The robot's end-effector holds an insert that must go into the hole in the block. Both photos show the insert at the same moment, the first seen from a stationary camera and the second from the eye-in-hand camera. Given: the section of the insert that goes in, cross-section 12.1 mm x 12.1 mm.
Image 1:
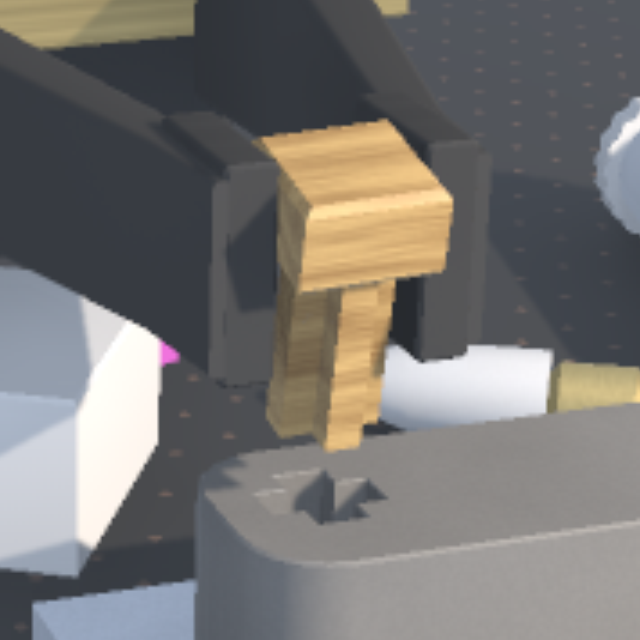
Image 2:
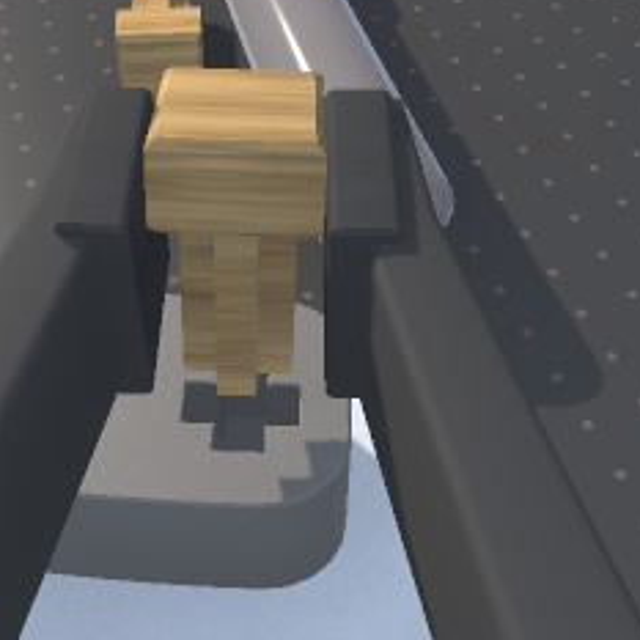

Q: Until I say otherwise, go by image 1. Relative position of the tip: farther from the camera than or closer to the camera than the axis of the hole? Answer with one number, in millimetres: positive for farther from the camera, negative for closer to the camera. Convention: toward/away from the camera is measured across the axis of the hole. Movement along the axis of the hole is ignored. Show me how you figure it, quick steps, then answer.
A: Image 1: tip at (321, 419), hole at (320, 496)
Image 2: tip at (238, 360), hole at (241, 403)
Let g be the gap along the axis, d the offset away from image 1's camera, and s the offset to the right in image 1
s ≈ -0.2 mm
In image 1 it looks 8.8 mm out along the axis: 0.91 g + 0.42 d = 8.8
In image 2 it looks 5.1 mm out along the axis: 0.56 g - 0.72 d + 0.41 s = 5.1
Solving: g = 9.6 mm, d = 0.2 mm
Answer: 0.2

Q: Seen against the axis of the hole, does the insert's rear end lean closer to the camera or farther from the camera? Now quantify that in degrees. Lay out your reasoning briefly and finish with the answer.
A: If it were straight, the insert would be seen about 67° from end-on
It's seen about 55° from end-on
Its rear end leans 67 - 55 = 12° closer to the camera, so its tip points farther from the camera
Answer: closer, 12°

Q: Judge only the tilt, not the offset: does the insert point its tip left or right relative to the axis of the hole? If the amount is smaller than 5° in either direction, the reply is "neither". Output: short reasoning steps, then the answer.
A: Tip at (321, 419)
30 mm back along its center line: (346, 193)
If it were straight, that would be at (331, 168)
The difference has a component of 16.2 px right
At about 9.2 px/mm, that's 16.2 / 9.2 = 1.8 mm
Its rear end leans asin(1.8 / 30) = 3° that way, so its tip points left
Answer: neither

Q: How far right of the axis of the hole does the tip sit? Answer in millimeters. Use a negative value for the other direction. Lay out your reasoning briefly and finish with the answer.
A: Tip at (321, 419), hole at (320, 496)
Gap along the axis ≈ 9.5 mm
Pushed straight in, it lands at (319, 495)
Its miss has a component of 1.5 px left
Scale that way ≈ 8.69 px/mm
Offset = 1.5 / 8.69 = 0.2 mm
Answer: -0.2

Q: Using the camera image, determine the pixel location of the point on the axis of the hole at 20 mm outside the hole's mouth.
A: (326, 334)

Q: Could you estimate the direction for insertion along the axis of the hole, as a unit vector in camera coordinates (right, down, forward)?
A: [0.00, 0.91, 0.42]

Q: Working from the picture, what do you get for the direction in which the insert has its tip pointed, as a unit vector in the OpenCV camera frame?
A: [-0.04, 0.80, 0.60]

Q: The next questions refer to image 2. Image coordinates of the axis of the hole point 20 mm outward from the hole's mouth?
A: (234, 301)

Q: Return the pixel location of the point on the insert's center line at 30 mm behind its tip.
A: (239, 135)

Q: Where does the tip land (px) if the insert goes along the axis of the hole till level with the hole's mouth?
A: (242, 405)
